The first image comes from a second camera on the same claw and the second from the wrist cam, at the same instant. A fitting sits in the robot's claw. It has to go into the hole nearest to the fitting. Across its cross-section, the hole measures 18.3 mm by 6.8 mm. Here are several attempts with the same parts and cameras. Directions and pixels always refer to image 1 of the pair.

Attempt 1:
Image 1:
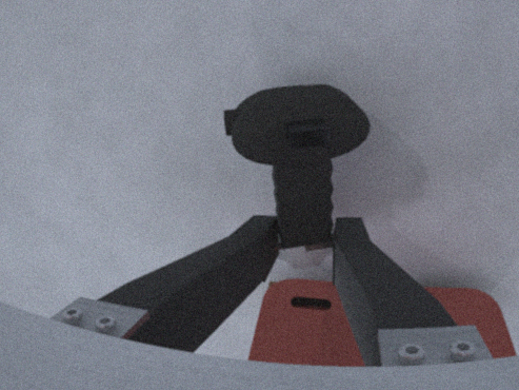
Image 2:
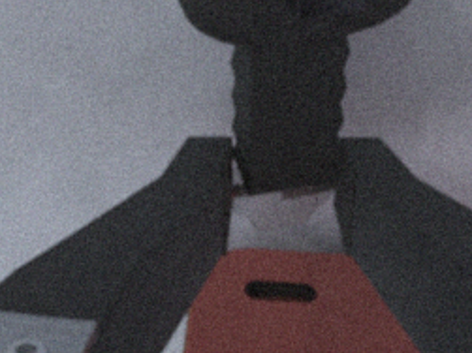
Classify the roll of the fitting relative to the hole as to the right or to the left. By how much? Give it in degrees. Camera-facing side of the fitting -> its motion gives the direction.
16 degrees right
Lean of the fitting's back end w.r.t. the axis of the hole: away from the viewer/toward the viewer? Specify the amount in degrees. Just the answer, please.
0 degrees
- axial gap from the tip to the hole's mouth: 2.35 cm

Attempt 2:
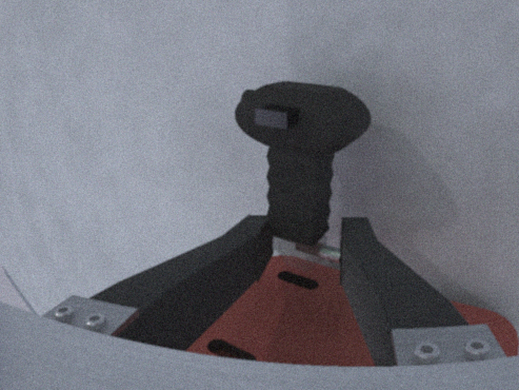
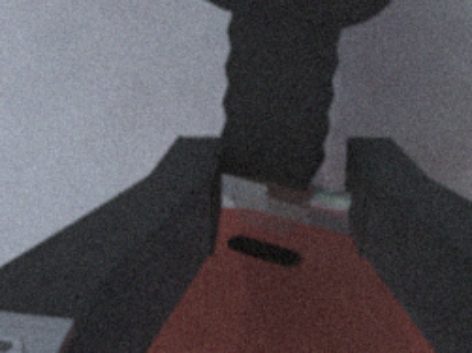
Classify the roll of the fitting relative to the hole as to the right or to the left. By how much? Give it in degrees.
0 degrees
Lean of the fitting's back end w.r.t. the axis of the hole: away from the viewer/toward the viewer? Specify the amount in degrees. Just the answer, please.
0 degrees
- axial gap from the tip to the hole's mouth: 0.76 cm

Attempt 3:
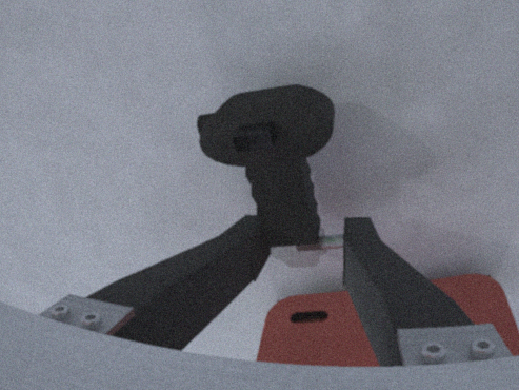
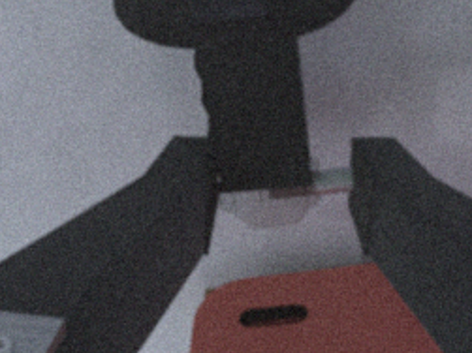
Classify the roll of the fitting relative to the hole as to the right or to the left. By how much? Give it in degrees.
0 degrees
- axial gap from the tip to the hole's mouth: 3.43 cm
